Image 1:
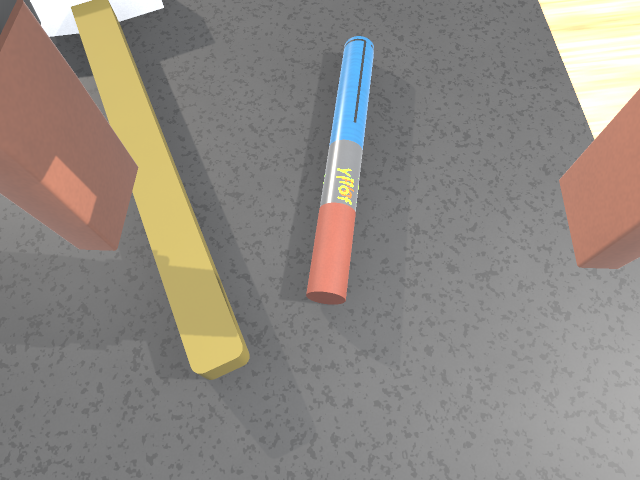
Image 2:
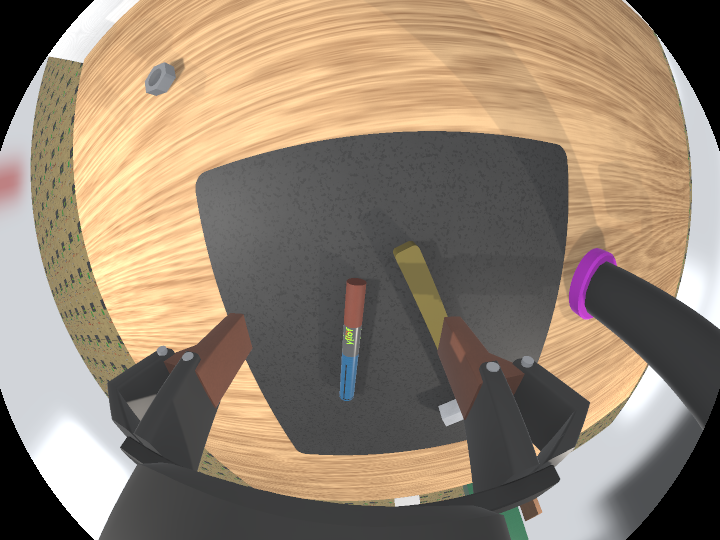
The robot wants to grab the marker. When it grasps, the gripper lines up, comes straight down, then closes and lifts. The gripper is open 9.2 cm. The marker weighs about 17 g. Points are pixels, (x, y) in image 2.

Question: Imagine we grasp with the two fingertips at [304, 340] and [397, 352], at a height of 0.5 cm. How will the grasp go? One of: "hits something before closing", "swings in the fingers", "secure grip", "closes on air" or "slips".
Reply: secure grip
